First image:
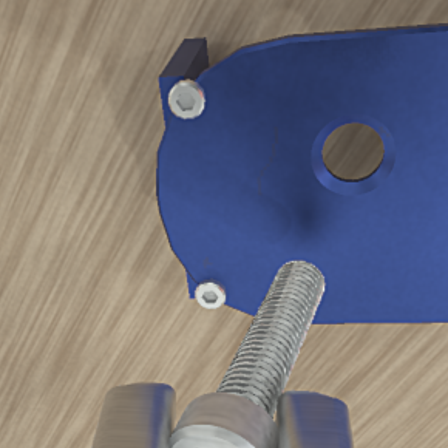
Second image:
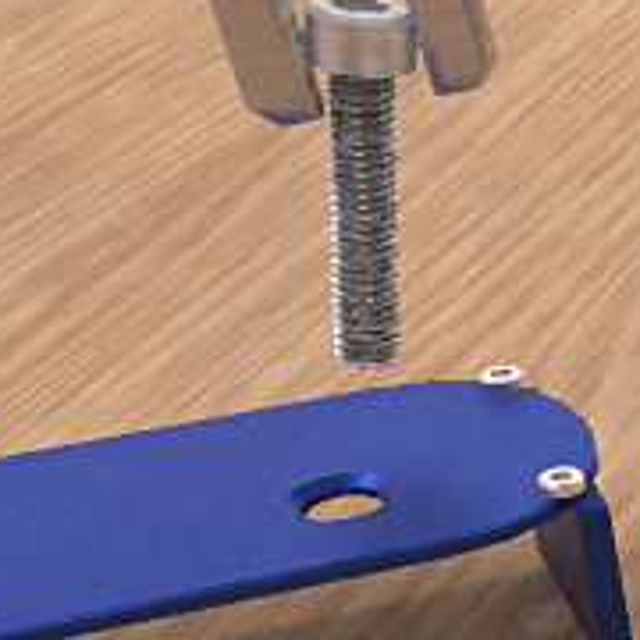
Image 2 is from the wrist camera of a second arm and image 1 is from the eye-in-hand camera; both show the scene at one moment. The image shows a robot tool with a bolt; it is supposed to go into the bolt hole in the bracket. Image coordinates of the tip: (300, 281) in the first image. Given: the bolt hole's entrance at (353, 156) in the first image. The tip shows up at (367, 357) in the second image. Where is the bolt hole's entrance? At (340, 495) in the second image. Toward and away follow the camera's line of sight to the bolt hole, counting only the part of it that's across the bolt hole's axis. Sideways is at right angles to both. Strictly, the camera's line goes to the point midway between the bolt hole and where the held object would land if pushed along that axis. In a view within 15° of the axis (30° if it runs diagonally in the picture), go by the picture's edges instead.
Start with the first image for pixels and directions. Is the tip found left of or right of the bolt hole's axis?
Left
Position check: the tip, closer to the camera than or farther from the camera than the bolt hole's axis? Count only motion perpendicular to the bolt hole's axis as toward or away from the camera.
Farther
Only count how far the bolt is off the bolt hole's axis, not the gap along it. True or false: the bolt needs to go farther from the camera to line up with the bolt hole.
False
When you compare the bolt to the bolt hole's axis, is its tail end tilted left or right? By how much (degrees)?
11° left
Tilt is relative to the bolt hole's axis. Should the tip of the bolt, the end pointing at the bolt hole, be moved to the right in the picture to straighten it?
No
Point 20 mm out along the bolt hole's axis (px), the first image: (355, 236)
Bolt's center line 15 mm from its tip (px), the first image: (267, 354)
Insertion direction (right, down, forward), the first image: [0.13, -0.60, 0.79]
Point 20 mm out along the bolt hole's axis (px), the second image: (290, 287)
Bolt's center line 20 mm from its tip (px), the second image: (363, 145)
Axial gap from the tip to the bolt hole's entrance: 7.7 mm
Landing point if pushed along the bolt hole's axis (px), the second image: (384, 432)
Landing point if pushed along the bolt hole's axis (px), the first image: (303, 250)
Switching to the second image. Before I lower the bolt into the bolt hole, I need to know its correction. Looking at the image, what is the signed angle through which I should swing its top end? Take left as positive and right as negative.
11°
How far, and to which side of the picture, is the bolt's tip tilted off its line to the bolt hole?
11° to the left
